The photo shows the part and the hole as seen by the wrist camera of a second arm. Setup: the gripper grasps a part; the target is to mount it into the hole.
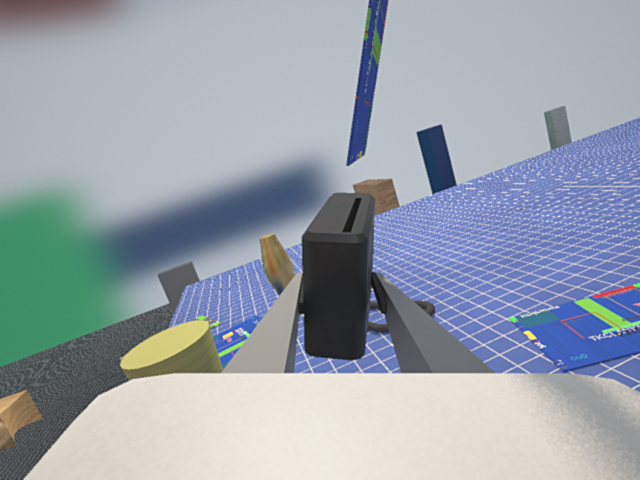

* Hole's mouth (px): x=353, y=212
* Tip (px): x=357, y=159
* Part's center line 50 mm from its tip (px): x=379, y=10
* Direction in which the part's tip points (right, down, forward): [-0.12, 0.95, 0.30]
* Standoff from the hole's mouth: 21.2 mm
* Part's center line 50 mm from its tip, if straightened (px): x=360, y=8
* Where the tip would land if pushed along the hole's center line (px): x=356, y=214
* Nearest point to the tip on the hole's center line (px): x=354, y=158

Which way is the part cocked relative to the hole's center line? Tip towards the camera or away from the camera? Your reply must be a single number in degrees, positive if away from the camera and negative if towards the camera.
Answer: -1.2

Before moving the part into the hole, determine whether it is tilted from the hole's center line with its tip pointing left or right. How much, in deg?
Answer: Left, 7.2°

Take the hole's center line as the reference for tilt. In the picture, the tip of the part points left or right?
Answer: left

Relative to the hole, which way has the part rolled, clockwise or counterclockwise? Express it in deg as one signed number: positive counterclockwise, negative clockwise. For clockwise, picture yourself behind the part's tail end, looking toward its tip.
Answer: -2.2

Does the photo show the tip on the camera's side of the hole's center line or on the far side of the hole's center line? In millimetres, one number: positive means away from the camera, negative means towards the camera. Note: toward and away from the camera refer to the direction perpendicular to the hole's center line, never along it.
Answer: -3.1

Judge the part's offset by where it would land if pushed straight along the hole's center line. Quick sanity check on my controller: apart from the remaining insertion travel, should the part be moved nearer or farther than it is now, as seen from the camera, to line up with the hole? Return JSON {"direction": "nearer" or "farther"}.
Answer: {"direction": "farther"}
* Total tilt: 7.3°
